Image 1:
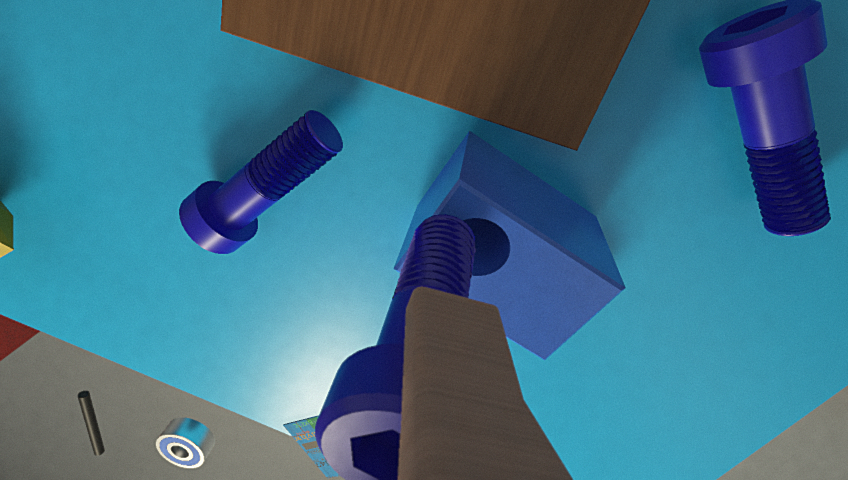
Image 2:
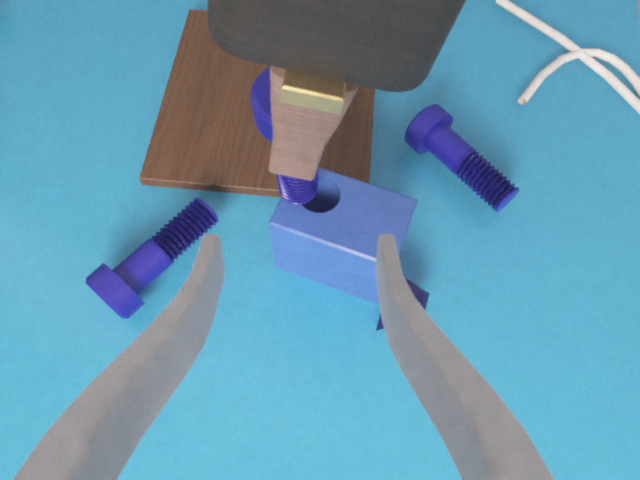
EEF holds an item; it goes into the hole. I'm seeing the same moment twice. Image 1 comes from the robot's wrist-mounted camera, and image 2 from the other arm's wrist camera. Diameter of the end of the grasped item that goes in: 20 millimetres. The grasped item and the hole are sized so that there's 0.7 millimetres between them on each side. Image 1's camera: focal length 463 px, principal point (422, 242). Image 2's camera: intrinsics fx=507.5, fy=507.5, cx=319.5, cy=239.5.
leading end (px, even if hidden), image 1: (444, 240)
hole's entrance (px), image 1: (476, 248)
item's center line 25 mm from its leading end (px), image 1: (433, 289)
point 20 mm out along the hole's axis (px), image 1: (473, 282)
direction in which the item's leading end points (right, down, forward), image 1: [0.16, -0.54, 0.83]
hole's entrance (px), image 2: (319, 194)
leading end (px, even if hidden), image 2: (298, 187)
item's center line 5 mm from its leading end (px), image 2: (298, 183)
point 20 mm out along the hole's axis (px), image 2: (320, 172)
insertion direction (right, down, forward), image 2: [-0.02, 0.44, 0.90]
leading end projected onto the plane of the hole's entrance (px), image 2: (298, 191)
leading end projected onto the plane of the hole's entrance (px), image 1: (445, 235)

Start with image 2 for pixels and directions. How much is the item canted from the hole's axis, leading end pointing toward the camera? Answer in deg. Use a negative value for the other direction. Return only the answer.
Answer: -4

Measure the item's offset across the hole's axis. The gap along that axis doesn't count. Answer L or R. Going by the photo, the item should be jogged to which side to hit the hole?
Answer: R

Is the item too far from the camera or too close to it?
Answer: Too far from the camera, by 2 mm.

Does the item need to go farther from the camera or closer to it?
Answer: Closer to the camera, by 2 mm.
